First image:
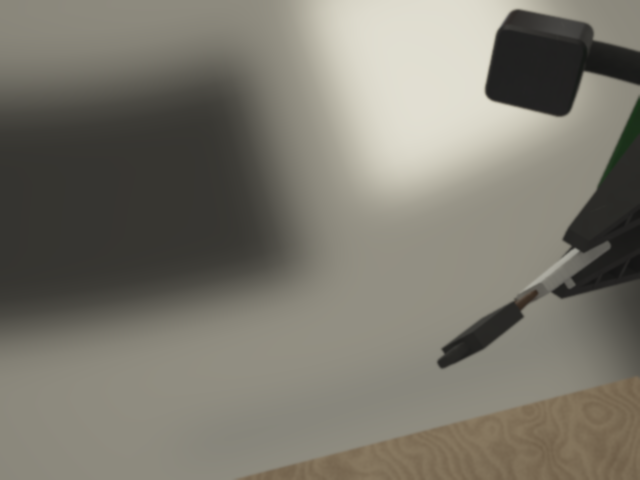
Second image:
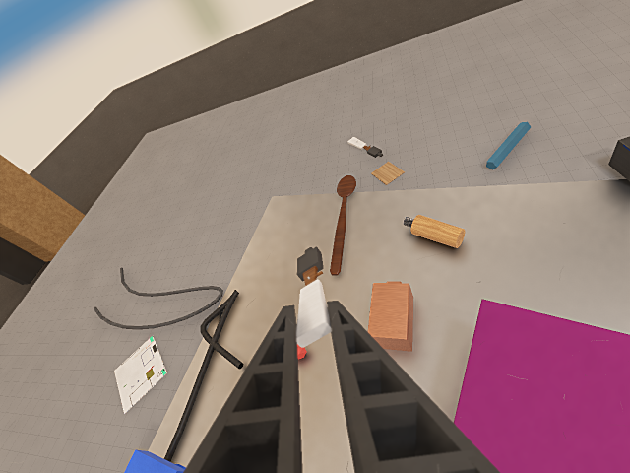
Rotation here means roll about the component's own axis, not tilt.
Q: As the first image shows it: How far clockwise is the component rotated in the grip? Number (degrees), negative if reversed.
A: 29

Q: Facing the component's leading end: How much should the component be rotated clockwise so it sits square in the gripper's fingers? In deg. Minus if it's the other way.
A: -29
